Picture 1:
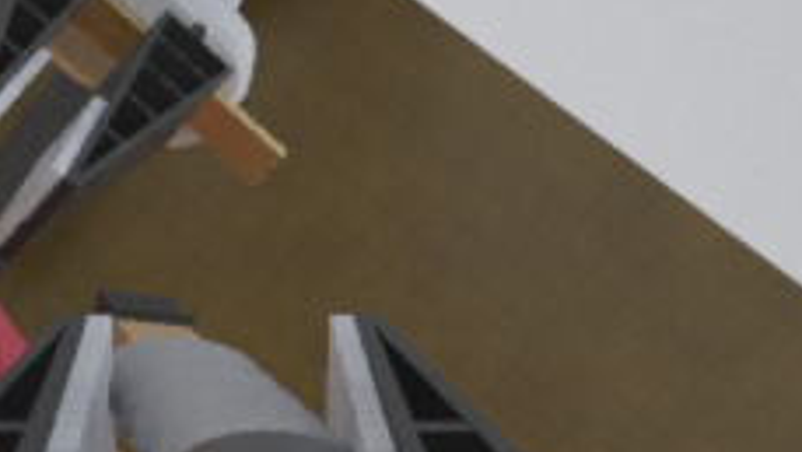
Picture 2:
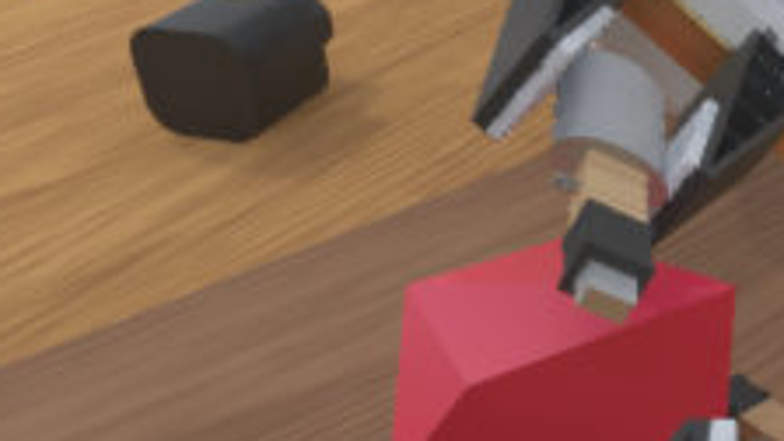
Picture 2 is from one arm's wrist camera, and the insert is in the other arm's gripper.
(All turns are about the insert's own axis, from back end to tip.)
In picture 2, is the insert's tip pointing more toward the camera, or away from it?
toward
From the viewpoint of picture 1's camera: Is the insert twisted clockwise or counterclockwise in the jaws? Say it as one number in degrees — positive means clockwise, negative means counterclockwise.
10.0
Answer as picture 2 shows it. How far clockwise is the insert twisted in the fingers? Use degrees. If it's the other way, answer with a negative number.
-10.0
